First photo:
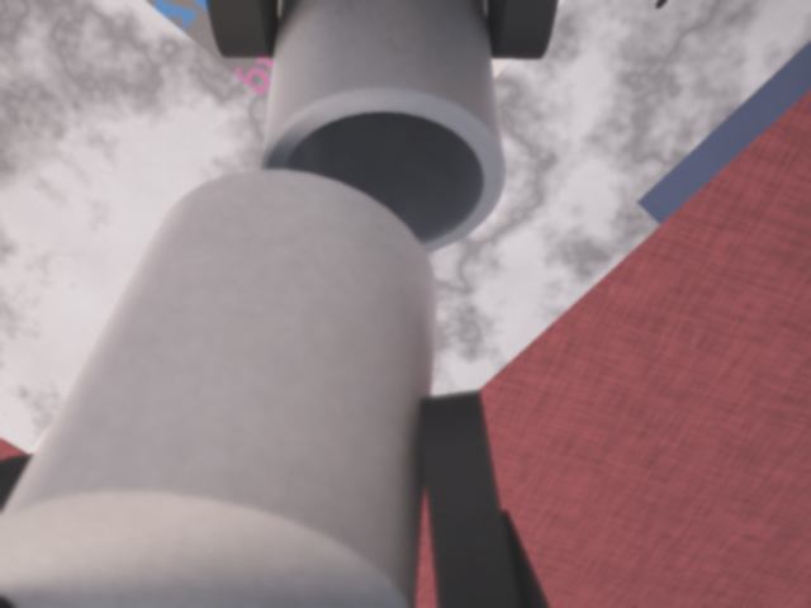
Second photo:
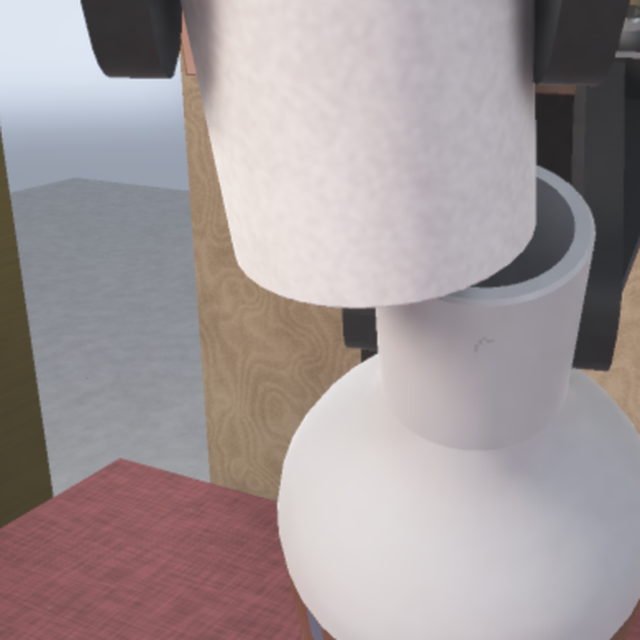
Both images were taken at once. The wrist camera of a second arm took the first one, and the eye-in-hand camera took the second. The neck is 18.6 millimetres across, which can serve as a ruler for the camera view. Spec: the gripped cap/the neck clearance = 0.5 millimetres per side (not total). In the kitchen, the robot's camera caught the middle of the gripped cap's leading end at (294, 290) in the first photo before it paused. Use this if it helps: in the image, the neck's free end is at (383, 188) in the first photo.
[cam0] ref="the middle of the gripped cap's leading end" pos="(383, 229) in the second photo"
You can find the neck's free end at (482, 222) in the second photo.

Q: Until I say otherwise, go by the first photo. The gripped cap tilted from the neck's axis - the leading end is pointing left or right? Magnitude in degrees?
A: 7 degrees right
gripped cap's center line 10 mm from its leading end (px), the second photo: (369, 102)
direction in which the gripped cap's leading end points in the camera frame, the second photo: [0.11, 0.79, 0.60]
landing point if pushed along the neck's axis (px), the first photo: (298, 244)
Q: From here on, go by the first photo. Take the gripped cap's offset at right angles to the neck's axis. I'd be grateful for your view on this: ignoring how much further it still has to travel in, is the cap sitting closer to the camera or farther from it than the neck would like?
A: farther
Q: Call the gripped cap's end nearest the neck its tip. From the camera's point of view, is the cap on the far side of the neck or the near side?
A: The far side
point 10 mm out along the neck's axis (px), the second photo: (488, 121)
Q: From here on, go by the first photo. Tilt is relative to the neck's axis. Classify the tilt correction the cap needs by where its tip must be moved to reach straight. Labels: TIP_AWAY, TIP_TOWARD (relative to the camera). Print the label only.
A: TIP_TOWARD
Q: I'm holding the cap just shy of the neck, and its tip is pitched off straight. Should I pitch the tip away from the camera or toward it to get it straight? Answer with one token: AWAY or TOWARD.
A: TOWARD
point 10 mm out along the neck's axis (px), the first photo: (384, 296)
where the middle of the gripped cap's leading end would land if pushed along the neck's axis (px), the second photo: (385, 273)
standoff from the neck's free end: 4.7 mm
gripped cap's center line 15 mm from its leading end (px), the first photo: (251, 441)
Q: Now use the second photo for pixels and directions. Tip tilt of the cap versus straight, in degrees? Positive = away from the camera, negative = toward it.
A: -14°
